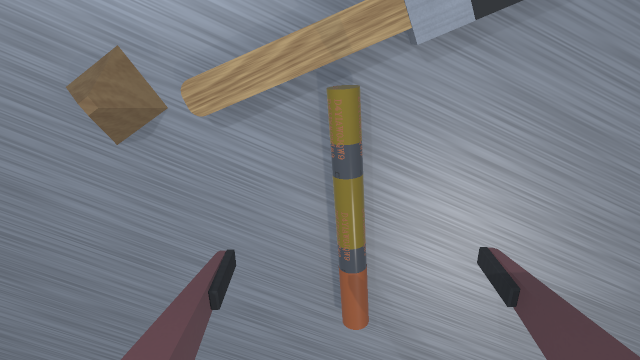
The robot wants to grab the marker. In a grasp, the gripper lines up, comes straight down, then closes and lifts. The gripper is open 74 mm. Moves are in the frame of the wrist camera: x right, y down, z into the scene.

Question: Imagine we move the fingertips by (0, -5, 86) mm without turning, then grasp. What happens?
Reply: It's held firmly, and lifts cleanly.

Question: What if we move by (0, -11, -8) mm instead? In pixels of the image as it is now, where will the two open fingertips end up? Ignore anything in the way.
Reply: (228, 226) and (490, 223)

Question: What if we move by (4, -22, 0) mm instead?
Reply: (249, 186) and (491, 183)

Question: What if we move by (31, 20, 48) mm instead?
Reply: (331, 279) and (500, 277)

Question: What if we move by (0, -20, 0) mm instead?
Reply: (235, 190) and (477, 188)

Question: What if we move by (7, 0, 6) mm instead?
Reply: (261, 253) and (489, 251)

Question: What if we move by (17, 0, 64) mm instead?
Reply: (302, 228) and (455, 227)

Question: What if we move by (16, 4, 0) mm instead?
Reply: (289, 270) and (531, 267)
